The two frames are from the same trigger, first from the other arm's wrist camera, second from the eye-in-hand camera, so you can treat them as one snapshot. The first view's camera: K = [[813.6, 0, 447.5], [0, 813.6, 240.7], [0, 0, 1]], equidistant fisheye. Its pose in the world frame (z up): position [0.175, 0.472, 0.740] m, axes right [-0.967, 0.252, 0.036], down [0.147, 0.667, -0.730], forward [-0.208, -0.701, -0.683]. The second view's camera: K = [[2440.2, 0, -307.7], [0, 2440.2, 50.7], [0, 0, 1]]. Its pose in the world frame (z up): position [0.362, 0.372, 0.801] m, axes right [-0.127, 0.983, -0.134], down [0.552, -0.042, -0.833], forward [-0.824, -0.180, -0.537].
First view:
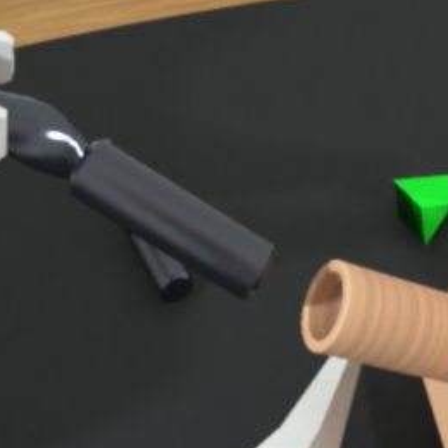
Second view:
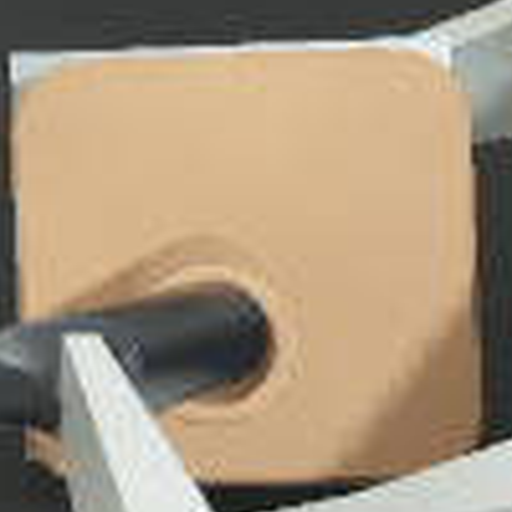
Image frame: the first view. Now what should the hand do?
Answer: Tilt the gripped cutter's rear end 15° toward the bottom of the picture and 16° nearer to the camera, pivoting on its leading end. Shift the gripped cutter 2.1 mm toward the bottom of the picture and 2.3 mm further from the camera. Then guide it straight in.

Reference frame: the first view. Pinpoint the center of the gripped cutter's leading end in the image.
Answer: [263, 275]

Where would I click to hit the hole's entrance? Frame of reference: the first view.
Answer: [323, 305]

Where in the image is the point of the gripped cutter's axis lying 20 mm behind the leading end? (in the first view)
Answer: [157, 211]

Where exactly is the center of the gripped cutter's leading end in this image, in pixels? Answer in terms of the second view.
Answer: [219, 332]

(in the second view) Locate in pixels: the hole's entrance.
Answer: [213, 346]

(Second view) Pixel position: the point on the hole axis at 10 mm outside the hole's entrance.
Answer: [216, 359]

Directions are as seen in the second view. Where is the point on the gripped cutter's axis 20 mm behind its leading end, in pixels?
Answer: [143, 354]

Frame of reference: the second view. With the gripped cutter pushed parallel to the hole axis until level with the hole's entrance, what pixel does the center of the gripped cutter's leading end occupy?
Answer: [215, 316]

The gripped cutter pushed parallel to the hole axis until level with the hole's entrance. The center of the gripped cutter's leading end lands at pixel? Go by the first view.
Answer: [332, 295]

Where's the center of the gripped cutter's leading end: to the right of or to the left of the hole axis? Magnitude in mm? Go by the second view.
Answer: Right, 0.2 mm

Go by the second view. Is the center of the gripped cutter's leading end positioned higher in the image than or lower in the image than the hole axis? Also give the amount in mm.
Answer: Higher, 3.1 mm
